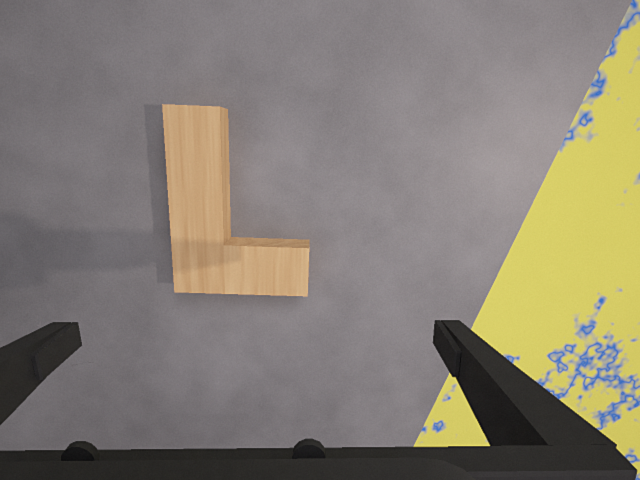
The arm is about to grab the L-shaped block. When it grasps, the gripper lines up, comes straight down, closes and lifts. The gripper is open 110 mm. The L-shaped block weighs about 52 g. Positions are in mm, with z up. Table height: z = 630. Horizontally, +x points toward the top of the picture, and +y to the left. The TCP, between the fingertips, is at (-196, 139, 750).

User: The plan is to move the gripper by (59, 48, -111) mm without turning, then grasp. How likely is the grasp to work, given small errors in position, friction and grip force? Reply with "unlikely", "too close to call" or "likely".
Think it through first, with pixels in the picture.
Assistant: Open fingertips: (95, 137) and (295, 137)
Their height above the table: 9 mm
Way in: clear.
The fingers overlap it by 11 mm from their tips.
Width at the pads: 29 mm
Once gripped, the pads press on it head-on.
Weight: about 52 g
Center of mass: (222, 223), 50 mm horizontally from the middle of where it's gripped
The pads can hold that.
Answer: likely
